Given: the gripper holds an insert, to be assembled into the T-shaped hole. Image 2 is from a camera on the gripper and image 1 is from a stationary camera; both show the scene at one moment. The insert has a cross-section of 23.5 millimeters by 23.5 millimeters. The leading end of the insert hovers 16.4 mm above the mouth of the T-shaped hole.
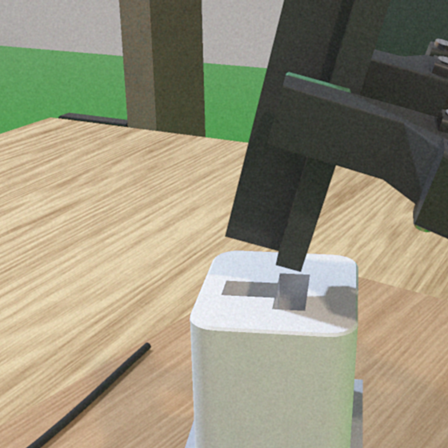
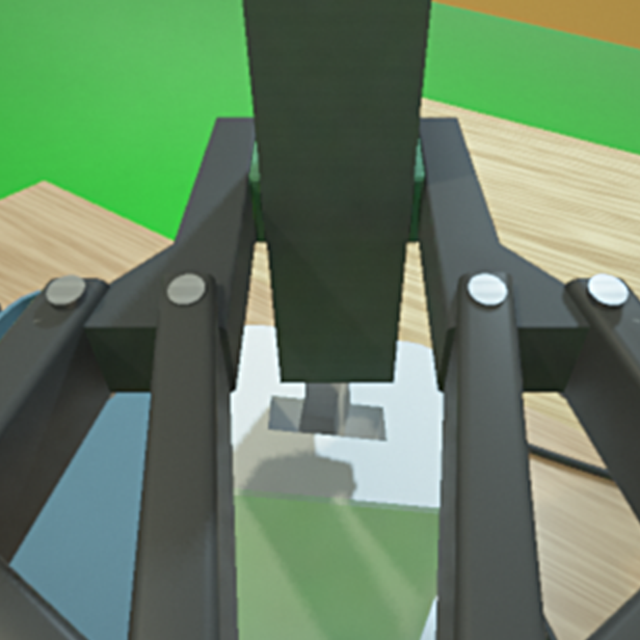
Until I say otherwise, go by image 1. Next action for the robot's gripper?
Swing the insert's upper end 13° left and 11° farther from the camera, pivoting on its lower end. Then push it straight in.
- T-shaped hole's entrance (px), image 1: (265, 289)
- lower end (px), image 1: (265, 239)
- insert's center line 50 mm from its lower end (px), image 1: (312, 78)
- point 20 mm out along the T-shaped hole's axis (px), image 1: (265, 227)
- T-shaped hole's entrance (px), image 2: (327, 389)
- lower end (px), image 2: (337, 333)
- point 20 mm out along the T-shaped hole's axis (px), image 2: (341, 320)
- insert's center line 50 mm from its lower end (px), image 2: (337, 160)
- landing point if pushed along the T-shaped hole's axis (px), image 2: (325, 389)
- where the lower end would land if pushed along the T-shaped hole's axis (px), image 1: (265, 290)
